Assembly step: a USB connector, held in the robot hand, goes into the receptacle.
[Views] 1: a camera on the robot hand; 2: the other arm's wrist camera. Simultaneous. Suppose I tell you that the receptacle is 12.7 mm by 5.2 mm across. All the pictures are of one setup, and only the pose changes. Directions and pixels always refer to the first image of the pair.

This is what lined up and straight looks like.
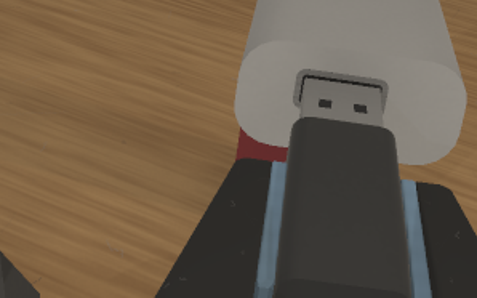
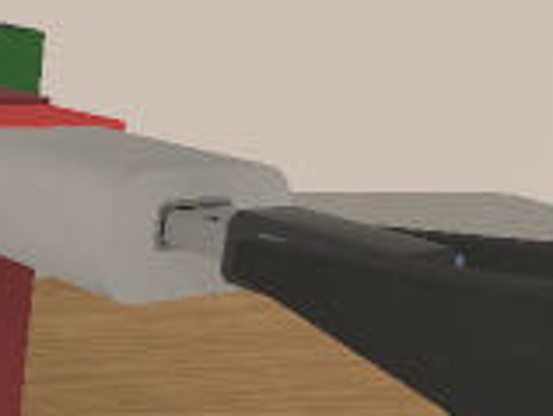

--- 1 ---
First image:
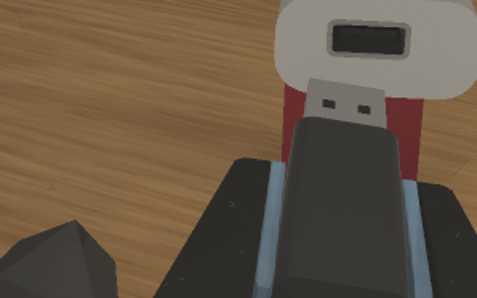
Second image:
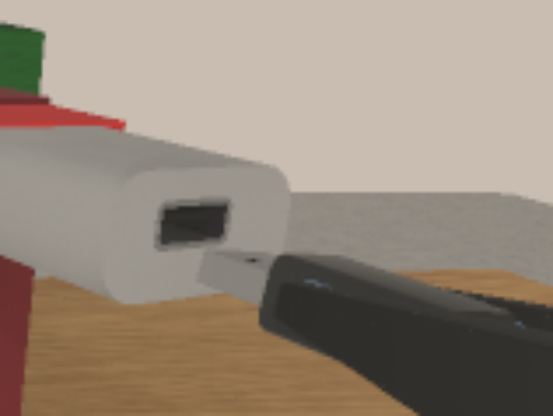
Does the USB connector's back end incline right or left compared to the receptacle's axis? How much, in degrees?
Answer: 2° left

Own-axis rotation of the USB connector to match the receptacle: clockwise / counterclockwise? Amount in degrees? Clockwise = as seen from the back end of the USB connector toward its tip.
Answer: 6° counterclockwise

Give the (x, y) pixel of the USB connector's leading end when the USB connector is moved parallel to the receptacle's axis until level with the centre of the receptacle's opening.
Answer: [344, 54]

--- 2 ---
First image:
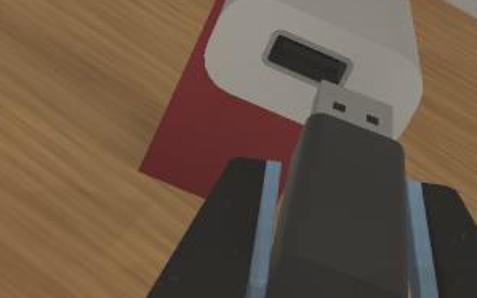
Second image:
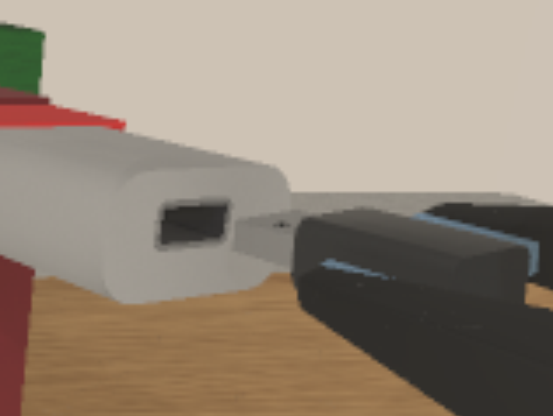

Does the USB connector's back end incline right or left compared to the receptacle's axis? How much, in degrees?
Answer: 3° left

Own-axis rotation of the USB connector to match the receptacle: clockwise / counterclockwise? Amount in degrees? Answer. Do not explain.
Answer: 5° clockwise

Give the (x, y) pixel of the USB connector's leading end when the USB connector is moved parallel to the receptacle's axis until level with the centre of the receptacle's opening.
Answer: [353, 82]
